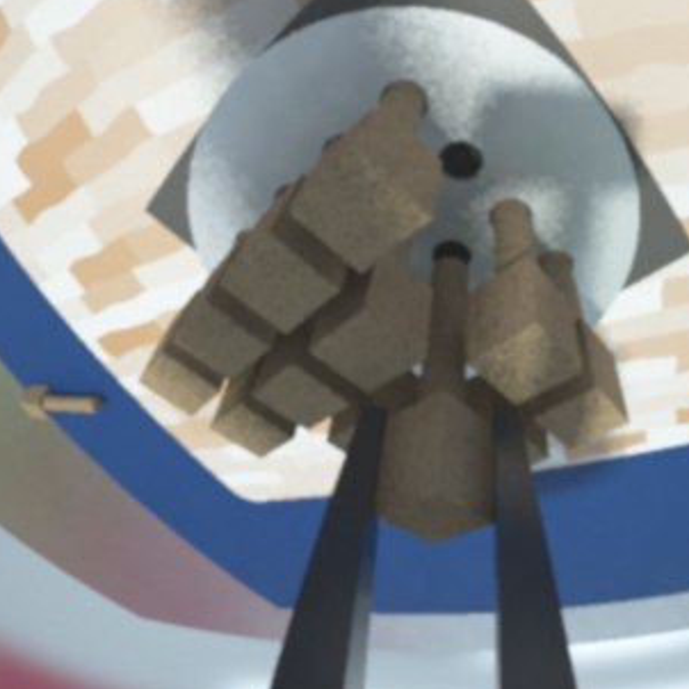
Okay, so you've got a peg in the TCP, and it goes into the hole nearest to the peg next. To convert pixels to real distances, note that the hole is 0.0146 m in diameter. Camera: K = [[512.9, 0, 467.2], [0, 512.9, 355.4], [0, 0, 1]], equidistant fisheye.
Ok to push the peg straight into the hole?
No. Shift the peg 0.9 mm away from the camera. Then push it straight in.
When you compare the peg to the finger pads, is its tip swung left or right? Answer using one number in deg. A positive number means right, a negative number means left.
0
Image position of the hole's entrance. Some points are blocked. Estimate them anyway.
(451, 257)
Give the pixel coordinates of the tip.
(450, 270)
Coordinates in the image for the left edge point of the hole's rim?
(431, 255)
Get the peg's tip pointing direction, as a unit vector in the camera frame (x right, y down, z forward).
[0.02, -0.71, 0.70]
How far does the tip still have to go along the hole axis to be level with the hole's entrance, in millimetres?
9.5 mm
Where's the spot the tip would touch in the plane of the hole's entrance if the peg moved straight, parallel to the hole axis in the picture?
(451, 255)
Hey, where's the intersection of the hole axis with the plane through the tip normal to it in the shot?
(450, 272)
